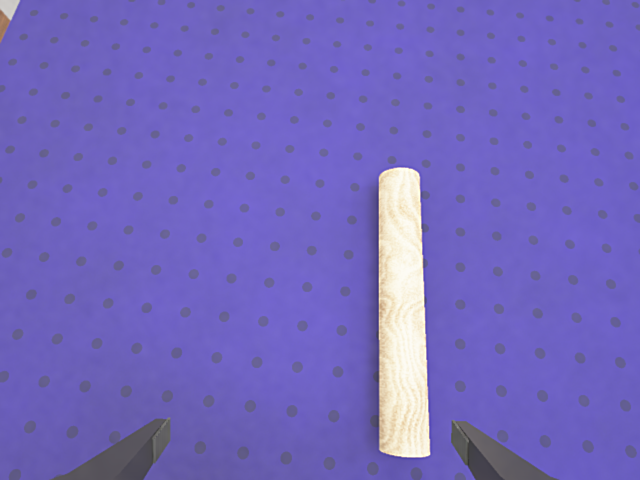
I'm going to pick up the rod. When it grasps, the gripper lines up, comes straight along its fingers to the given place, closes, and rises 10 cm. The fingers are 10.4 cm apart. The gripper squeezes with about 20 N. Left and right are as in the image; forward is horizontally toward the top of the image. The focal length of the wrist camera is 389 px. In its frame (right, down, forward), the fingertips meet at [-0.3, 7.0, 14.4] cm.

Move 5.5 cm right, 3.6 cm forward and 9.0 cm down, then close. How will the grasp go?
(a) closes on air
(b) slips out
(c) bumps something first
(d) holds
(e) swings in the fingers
d

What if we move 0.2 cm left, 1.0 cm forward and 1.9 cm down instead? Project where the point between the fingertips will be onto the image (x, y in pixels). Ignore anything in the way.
[306, 396]

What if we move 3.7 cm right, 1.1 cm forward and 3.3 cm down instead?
[391, 391]
